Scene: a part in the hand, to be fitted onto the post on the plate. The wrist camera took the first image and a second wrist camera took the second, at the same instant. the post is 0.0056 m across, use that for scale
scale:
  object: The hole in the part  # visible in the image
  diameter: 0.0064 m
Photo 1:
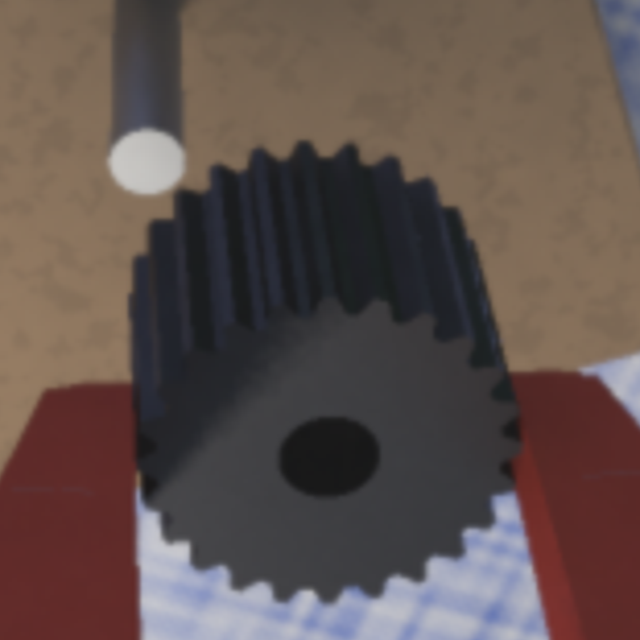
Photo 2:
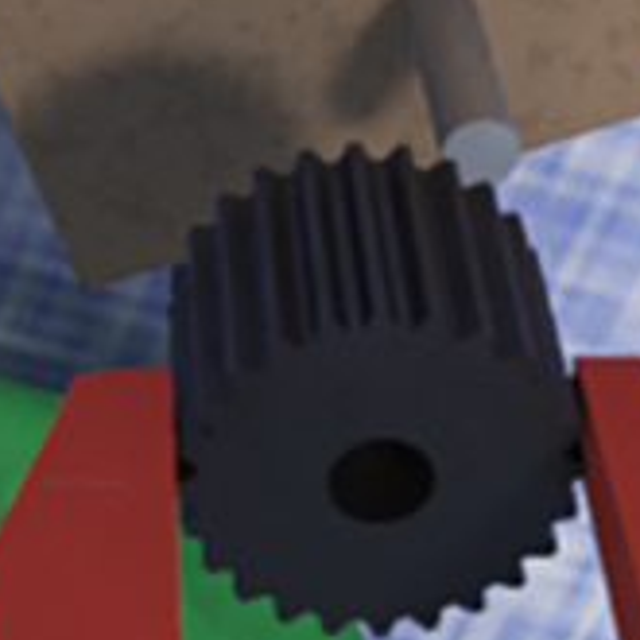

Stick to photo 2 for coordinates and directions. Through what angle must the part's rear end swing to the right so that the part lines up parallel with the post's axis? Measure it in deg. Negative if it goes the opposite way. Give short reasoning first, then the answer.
Leading end at [355, 300]
10 mm back along its center line: [368, 396]
If it were straight, that would be at [373, 396]
The difference has a component of 4.2 px to the left
At about 16.39 px/mm, that's 4.2 / 16.39 = 0.3 mm
Its rear end leans asin(0.3 / 10) = 2° that way, so its leading end points to the right
Answer: 2
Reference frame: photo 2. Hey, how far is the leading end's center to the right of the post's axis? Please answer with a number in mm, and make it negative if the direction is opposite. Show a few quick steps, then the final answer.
Leading end at [355, 300], post at [481, 154]
Gap along the axis ≈ 16.9 mm
Pushed straight on, it lands at [328, 160]
Its miss has a component of 149.9 px to the left
Scale that way ≈ 14.33 px/mm
Offset = 149.9 / 14.33 = 10.5 mm
Answer: -10.5
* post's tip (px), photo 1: [147, 162]
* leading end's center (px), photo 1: [304, 290]
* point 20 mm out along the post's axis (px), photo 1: [147, 318]
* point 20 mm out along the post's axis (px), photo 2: [528, 322]
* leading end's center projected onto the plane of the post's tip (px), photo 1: [291, 161]
